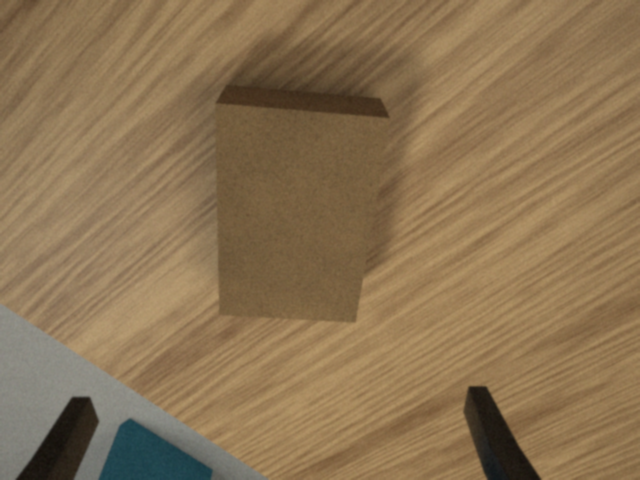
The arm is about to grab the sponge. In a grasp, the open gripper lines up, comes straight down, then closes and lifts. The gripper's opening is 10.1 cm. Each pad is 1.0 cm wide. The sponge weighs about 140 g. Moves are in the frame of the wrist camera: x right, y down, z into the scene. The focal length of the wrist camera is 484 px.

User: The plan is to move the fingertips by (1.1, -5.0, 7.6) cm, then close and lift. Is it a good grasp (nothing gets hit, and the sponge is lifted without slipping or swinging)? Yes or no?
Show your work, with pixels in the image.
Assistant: Open fingertips: (202, 230) and (437, 224)
Their height above the table: 2.1 cm
Way in: clear.
The fingers overlap it by 0.6 cm from their tips.
Width at the pads: 6.4 cm
Once gripped, the pads press on it head-on.
Weight: about 140 g
Center of mass: (295, 212), 0.4 cm horizontally from the middle of where it's gripped
The pads can hold that.
Answer: Yes
